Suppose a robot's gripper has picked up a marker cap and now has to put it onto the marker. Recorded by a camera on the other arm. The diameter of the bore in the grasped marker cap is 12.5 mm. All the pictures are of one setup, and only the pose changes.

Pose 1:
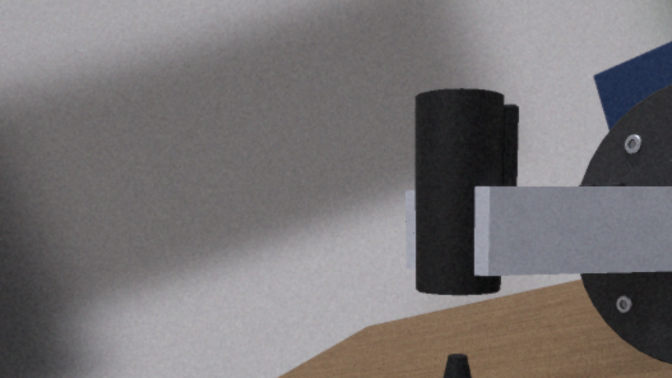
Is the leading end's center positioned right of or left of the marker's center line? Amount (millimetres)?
0.0 mm

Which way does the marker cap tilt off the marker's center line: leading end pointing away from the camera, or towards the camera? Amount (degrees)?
0 deg

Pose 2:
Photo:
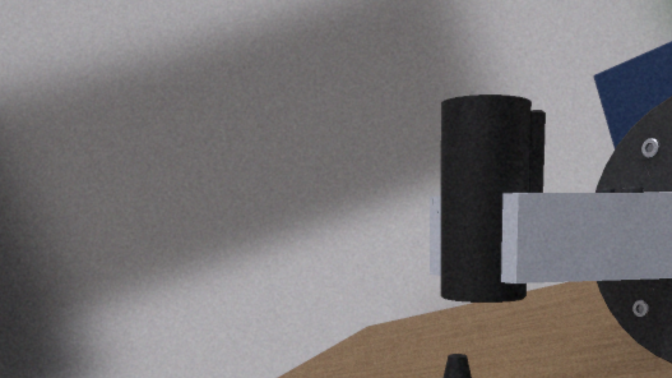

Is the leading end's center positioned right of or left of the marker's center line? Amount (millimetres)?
4.4 mm right

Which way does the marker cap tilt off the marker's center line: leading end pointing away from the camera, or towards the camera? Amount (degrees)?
0 deg

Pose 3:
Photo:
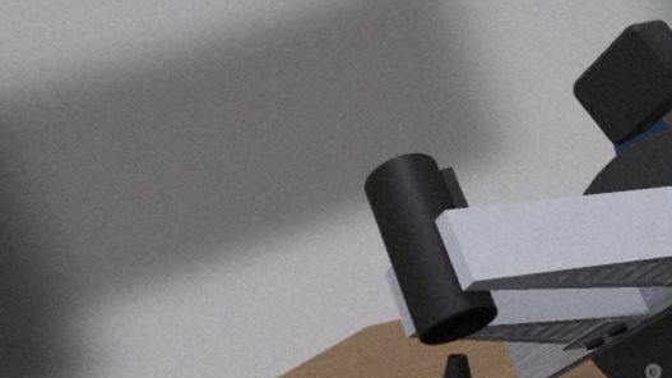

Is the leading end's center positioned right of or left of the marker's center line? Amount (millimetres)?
0.3 mm right

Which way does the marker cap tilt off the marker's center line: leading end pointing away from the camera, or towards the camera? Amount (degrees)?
28 deg towards

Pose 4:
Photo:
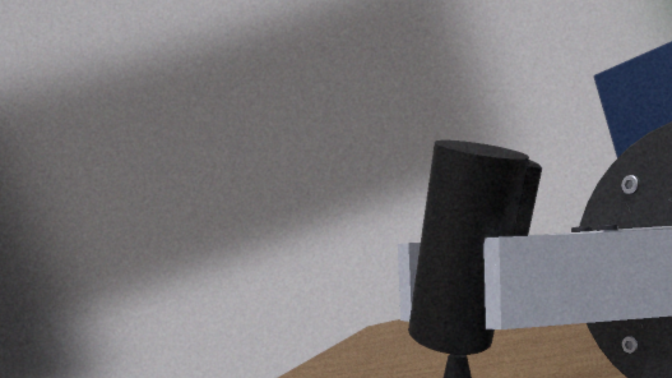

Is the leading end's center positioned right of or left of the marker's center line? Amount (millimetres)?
1.4 mm left

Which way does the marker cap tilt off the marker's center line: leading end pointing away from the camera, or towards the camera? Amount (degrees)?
13 deg away

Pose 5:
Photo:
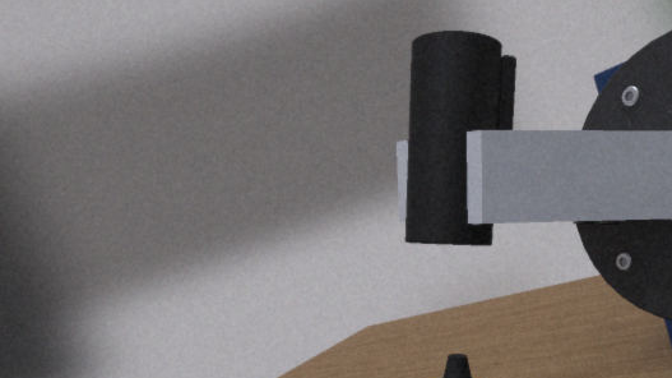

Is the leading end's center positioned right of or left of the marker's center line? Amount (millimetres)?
1.7 mm left

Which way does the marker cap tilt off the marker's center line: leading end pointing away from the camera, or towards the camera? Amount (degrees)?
3 deg towards

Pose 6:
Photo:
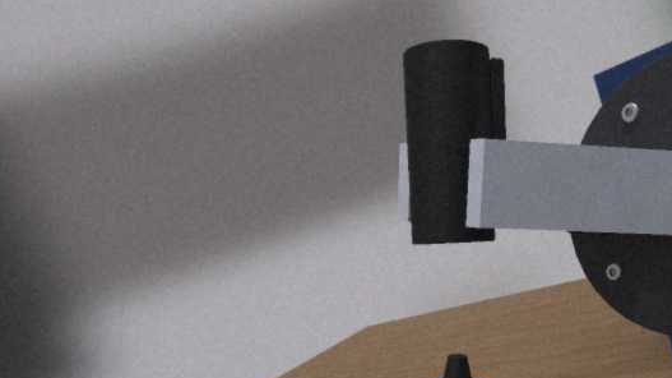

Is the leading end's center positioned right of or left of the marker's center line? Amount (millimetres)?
0.9 mm left

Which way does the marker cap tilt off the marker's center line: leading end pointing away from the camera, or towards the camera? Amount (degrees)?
2 deg towards

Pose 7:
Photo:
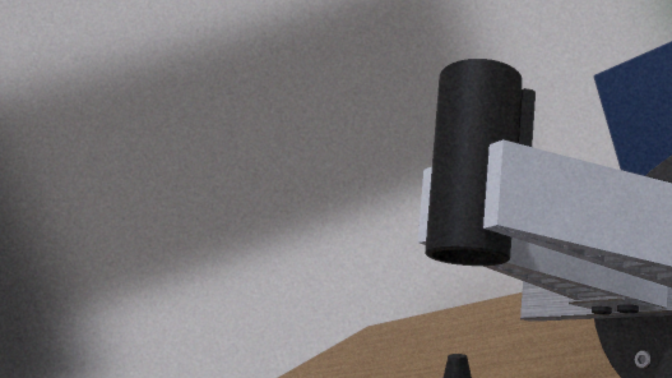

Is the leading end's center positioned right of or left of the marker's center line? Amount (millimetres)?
1.6 mm right

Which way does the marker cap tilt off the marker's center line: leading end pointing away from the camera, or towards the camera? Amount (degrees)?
15 deg towards
